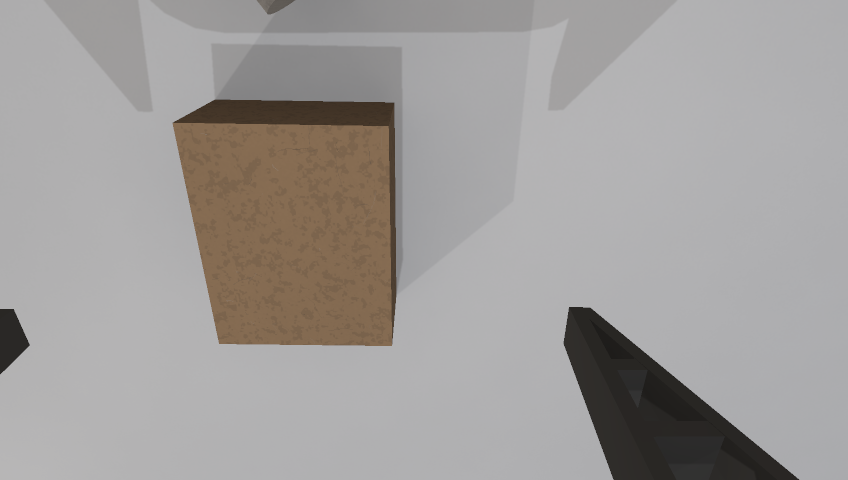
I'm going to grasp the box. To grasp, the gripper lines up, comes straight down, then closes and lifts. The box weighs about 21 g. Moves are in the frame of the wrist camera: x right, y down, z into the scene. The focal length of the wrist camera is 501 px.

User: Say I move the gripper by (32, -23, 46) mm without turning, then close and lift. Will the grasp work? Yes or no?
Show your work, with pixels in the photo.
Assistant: Open fingertips: (262, 220) and (632, 219)
Their height above the table: 10 mm
Way in: a finger hits the box at (241, 232).
Answer: No

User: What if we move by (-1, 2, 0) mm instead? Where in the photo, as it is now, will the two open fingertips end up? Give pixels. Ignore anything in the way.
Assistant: (15, 337) and (559, 335)

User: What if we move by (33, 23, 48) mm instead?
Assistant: (267, 377) and (634, 376)
